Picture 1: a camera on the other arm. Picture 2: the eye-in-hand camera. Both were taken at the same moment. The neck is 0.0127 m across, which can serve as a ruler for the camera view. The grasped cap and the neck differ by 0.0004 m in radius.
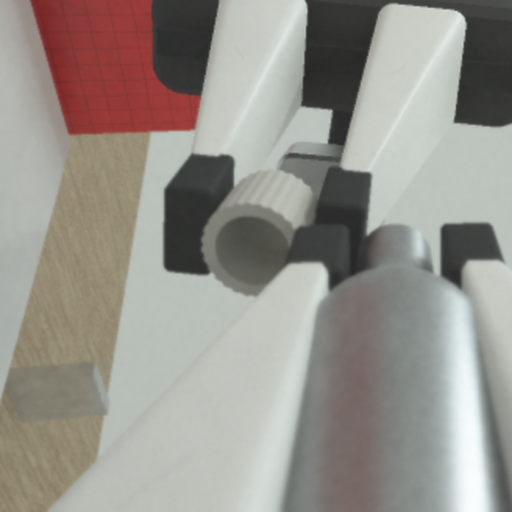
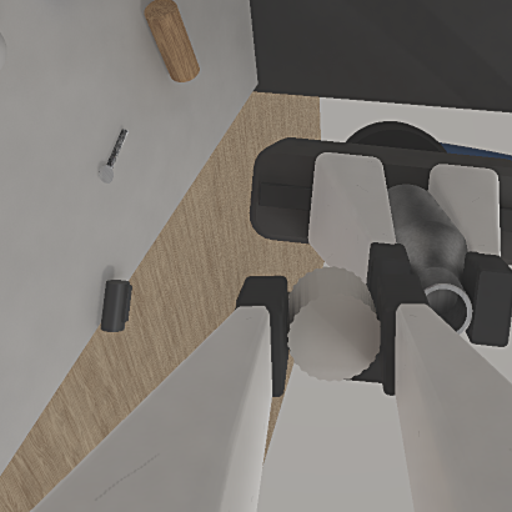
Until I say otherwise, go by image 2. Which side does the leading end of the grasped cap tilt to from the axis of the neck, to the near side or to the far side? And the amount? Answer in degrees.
near side, 6.9°
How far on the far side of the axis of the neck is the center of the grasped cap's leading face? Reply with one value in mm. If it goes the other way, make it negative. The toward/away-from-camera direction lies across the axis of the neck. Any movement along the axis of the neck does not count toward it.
-5
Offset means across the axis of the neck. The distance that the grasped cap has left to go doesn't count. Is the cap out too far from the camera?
No
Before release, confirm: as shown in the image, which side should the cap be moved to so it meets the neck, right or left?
Right
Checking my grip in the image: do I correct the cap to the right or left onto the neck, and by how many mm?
Right, 24 mm
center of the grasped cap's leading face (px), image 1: [252, 251]
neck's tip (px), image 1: [394, 257]
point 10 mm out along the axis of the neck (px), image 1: [394, 233]
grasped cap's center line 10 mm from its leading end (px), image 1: [269, 223]
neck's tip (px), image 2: [443, 312]
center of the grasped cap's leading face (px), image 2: [329, 306]
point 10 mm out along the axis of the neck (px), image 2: [450, 330]
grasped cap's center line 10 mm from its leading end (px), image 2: [333, 328]
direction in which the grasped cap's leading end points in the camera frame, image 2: [-0.08, -0.19, 0.98]
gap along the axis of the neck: 2 mm
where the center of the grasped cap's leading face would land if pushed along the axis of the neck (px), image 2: [329, 304]
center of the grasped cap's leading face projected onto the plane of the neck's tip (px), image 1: [250, 255]
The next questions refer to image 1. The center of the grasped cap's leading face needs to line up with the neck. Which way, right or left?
right
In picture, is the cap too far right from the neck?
No
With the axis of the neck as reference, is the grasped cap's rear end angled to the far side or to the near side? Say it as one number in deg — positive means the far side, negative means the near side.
-6.8
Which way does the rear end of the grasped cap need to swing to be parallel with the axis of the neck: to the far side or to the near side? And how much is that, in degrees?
far side, 6.8°
